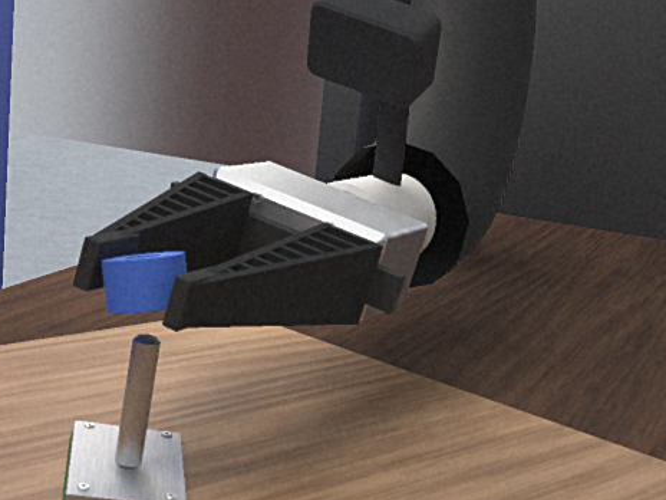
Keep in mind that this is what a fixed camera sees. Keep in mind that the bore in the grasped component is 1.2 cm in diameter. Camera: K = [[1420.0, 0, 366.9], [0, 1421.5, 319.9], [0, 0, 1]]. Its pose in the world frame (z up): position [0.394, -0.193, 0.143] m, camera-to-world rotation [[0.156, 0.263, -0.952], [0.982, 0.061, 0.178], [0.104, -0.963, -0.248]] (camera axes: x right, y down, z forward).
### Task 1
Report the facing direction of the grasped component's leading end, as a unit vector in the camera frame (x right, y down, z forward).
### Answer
[0.09, 0.99, 0.12]
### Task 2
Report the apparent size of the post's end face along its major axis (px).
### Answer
19 px
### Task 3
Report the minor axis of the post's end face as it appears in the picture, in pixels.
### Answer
5 px
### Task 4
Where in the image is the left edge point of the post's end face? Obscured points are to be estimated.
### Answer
(137, 335)
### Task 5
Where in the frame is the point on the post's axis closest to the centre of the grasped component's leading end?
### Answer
(151, 308)
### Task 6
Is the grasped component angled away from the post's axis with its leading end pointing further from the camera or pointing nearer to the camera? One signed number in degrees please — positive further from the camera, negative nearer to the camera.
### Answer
-9
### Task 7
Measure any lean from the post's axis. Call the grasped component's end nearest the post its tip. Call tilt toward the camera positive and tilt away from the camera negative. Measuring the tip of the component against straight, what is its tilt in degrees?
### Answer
+9°
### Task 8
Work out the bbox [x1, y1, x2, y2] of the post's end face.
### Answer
[137, 333, 156, 339]
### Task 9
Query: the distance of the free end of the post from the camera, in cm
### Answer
49.7 cm
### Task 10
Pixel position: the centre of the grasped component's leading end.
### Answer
(148, 307)
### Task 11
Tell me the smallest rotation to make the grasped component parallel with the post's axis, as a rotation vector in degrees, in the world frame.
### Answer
[-14, 9, -1]
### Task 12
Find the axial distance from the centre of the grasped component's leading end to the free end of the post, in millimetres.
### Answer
10 mm
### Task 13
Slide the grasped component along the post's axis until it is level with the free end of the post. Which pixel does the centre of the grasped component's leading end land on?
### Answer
(144, 336)
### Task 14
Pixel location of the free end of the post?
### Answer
(147, 336)
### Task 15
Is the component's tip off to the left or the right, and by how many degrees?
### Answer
The right, 15°
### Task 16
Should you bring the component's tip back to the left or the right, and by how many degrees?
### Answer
The left, 15°
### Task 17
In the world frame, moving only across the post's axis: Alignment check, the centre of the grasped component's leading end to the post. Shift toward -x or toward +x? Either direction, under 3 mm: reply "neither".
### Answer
neither
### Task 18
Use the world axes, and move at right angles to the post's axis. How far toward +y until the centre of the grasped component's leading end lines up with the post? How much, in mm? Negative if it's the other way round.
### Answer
1
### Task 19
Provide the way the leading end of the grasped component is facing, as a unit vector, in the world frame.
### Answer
[0.16, 0.17, -0.97]
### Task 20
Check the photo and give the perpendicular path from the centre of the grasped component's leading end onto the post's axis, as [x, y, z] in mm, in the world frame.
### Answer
[-0.4, 1.0, -0.1]
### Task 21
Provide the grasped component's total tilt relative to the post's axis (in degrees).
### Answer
17°
